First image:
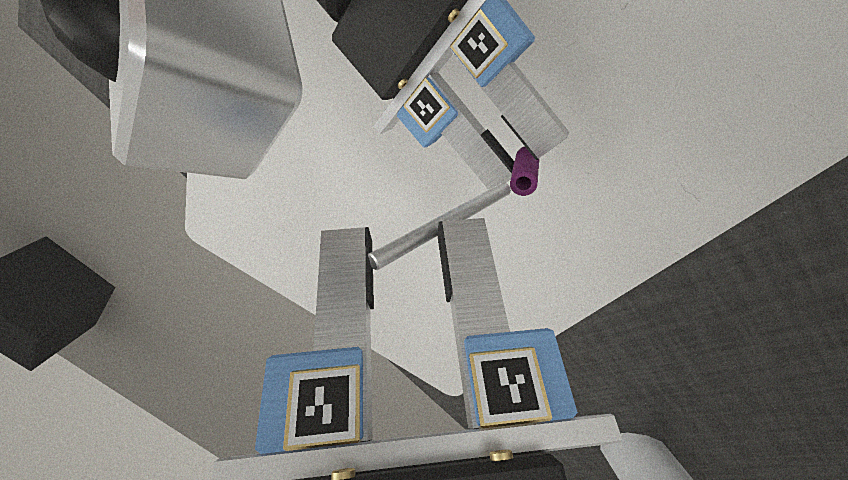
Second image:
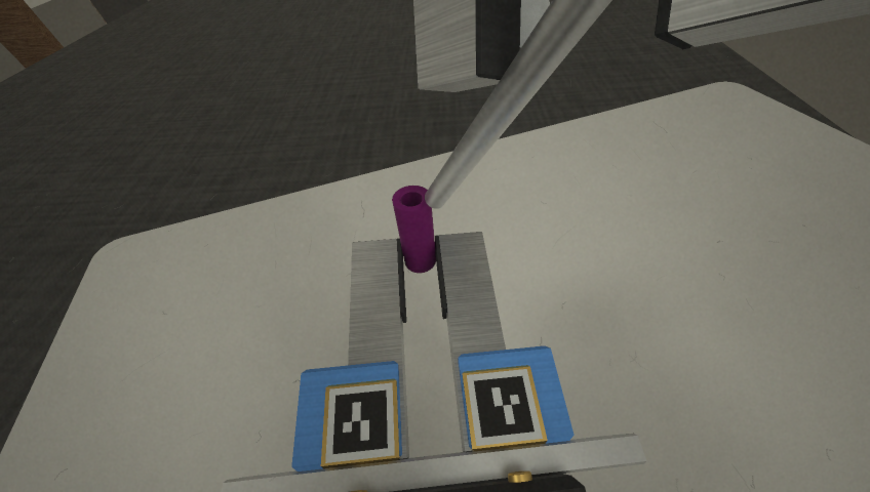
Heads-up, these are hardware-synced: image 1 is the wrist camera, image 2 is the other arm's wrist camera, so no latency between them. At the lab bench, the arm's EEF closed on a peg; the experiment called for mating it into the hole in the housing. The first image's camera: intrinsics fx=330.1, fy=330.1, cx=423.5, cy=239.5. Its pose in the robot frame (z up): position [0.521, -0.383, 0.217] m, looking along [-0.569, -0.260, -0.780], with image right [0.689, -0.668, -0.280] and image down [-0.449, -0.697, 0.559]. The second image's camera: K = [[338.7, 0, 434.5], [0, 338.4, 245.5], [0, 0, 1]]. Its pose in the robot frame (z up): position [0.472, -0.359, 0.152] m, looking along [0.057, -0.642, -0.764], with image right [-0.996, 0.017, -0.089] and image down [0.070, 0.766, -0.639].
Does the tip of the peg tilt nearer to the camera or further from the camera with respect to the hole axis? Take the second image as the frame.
Further

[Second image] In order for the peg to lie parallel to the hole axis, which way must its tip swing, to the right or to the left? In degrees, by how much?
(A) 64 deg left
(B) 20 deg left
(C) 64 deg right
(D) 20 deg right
D

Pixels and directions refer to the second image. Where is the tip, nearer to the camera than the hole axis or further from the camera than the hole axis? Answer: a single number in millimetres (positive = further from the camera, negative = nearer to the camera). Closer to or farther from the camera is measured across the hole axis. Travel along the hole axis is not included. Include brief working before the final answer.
The second image: tip at (434,199), hole at (411,197)
The first image: tip at (505,188), hole at (523,184)
Let g be the gap along the axis, d the offset away from the second image's camera, and s the offset to the right in the second image
s ≈ 6.1 mm
In the second image it looks -1.3 mm out along the axis: 0.76 g + 0.65 d - 0.03 s = -1.3
In the first image it looks -6.8 mm across the axis (right is positive): 0.72 d - 0.69 s = -6.8
Solving: g = 1.6 mm, d = -3.6 mm
=> -3.6
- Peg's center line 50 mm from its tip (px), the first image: (413,239)
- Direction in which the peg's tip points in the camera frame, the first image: [0.74, -0.42, 0.53]
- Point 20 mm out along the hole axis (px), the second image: (402,132)
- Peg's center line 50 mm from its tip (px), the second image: (552,38)
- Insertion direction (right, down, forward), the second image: [0.06, 0.65, 0.76]
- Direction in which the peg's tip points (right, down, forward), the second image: [-0.32, 0.31, 0.89]
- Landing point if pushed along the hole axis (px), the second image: (434,203)
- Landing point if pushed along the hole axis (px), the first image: (505,187)

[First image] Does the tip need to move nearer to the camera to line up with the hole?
Yes

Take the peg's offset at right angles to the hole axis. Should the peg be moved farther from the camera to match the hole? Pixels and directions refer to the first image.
No
